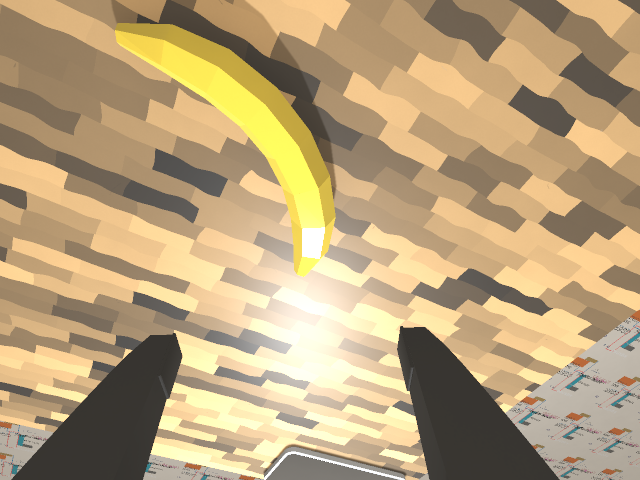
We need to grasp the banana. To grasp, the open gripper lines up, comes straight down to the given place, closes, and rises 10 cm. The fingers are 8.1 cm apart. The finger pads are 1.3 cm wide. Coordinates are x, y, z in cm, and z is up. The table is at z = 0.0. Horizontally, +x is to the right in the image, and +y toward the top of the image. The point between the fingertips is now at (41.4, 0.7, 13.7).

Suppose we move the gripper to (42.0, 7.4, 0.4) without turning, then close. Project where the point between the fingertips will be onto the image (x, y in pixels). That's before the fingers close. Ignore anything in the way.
(303, 71)

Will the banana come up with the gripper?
No

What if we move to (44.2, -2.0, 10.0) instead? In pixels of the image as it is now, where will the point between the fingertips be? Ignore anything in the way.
(351, 320)

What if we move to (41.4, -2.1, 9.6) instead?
(294, 316)

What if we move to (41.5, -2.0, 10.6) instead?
(297, 329)

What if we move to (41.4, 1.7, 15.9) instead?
(285, 372)
